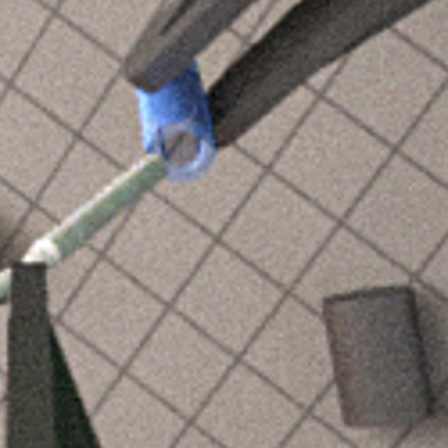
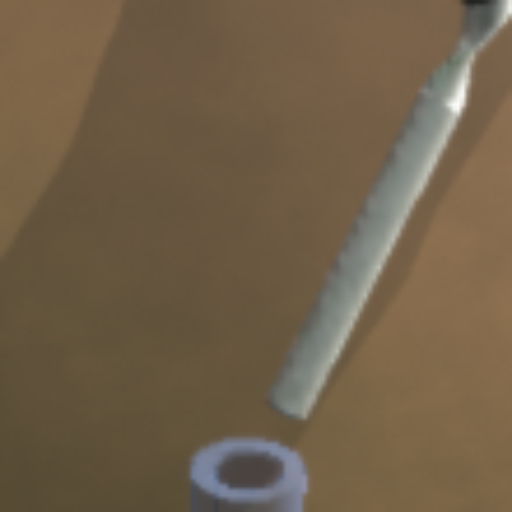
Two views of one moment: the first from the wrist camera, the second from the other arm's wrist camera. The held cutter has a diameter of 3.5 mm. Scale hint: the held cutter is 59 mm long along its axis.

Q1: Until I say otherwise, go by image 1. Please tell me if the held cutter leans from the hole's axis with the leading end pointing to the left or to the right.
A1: right

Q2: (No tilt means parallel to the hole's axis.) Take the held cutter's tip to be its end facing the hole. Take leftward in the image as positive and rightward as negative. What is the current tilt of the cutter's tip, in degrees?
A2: -31°

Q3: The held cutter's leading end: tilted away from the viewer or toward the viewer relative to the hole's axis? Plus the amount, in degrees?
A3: 8° away

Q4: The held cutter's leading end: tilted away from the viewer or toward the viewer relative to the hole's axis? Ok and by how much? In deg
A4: 8° away

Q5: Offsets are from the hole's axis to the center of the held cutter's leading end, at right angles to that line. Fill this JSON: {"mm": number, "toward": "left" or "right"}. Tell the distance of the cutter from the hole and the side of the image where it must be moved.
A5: {"mm": 3.3, "toward": "right"}

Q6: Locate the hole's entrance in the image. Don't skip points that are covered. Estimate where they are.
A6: (181, 151)

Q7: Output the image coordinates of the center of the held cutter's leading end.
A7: (157, 165)

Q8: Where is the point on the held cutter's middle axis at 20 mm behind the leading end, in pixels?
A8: (75, 232)

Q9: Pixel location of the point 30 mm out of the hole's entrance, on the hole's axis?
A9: (203, 276)

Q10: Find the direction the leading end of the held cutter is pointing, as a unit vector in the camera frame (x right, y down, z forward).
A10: [0.51, -0.46, 0.72]

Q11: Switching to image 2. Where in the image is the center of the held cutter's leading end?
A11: (284, 411)

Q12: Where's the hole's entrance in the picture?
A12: (247, 469)

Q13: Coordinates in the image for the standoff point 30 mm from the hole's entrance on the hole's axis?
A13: (249, 104)

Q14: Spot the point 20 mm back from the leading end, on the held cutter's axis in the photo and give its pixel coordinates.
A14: (401, 177)

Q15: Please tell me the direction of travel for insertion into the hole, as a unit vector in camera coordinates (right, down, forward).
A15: [-0.05, 0.80, 0.60]

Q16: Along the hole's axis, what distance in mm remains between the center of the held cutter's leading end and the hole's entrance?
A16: 4.2 mm

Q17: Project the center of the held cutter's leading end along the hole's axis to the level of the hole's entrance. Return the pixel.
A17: (283, 456)

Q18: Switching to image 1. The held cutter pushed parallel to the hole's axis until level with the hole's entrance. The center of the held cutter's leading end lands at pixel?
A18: (155, 150)

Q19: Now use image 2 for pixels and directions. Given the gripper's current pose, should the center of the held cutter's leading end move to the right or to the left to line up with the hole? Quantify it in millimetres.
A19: 2.8 mm left

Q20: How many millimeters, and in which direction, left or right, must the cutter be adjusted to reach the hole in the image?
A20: 2.8 mm, left
